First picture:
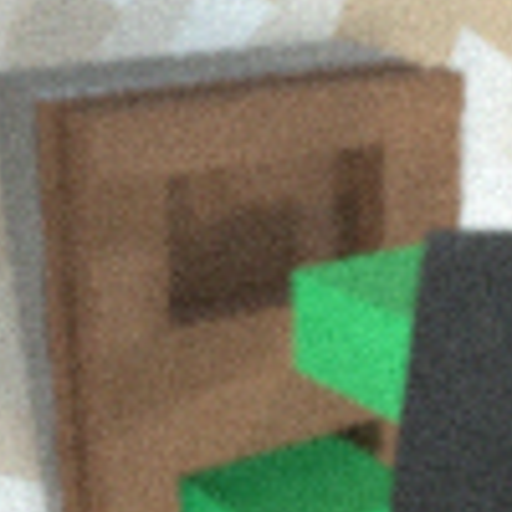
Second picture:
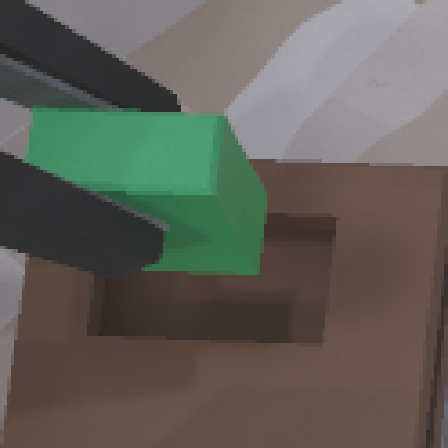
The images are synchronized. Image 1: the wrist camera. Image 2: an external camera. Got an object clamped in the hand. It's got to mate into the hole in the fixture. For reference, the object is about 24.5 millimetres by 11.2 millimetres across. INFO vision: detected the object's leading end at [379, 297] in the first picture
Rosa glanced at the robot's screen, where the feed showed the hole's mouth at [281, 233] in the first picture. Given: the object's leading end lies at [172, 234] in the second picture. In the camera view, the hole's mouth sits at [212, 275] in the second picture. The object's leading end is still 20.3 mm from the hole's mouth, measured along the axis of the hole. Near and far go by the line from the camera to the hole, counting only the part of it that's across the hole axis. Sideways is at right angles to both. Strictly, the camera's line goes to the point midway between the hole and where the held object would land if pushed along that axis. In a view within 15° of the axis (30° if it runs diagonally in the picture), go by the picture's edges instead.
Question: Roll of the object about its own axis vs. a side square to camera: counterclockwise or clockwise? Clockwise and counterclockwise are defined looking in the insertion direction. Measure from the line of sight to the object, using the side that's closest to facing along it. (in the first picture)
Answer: Counterclockwise
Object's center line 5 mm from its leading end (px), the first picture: [407, 309]
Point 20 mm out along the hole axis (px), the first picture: [380, 273]
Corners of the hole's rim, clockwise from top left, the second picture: [103, 206], [337, 216], [322, 345], [86, 335]
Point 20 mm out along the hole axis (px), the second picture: [177, 215]
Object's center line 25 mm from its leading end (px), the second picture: [125, 154]
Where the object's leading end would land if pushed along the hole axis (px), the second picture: [207, 294]
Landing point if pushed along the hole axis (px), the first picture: [279, 254]
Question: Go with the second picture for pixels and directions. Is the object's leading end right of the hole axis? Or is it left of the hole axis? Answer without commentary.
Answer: Left
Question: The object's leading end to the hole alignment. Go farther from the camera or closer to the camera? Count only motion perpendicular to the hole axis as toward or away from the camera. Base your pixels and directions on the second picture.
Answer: Farther
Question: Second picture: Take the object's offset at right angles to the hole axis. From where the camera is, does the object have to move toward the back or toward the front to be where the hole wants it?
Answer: back
